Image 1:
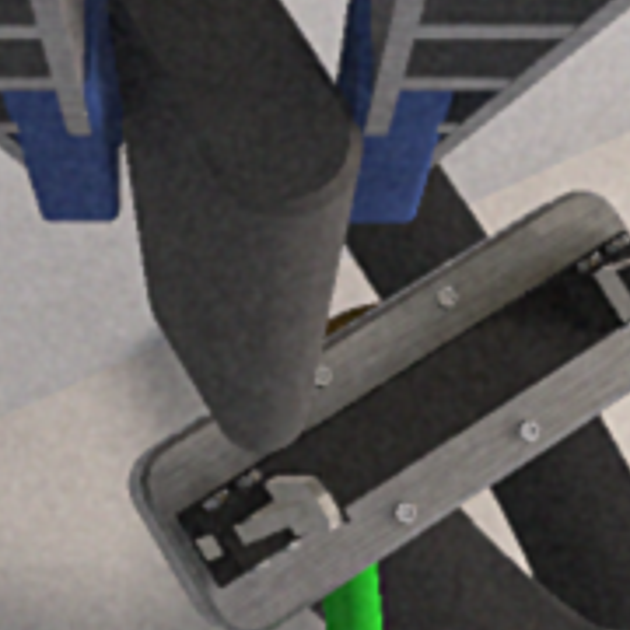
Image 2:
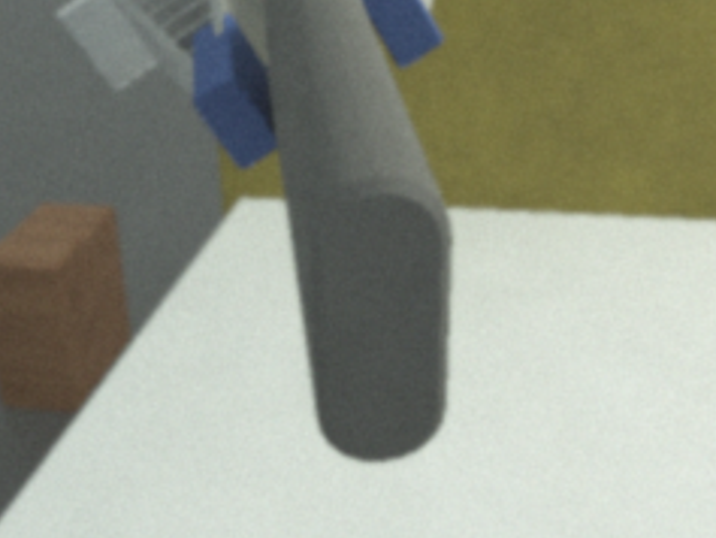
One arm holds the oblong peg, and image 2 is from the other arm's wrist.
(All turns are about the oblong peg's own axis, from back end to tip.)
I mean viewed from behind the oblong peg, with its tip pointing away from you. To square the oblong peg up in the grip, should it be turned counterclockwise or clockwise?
clockwise
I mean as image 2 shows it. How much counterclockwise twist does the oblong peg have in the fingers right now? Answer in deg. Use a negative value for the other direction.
-30
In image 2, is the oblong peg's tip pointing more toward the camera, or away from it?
toward
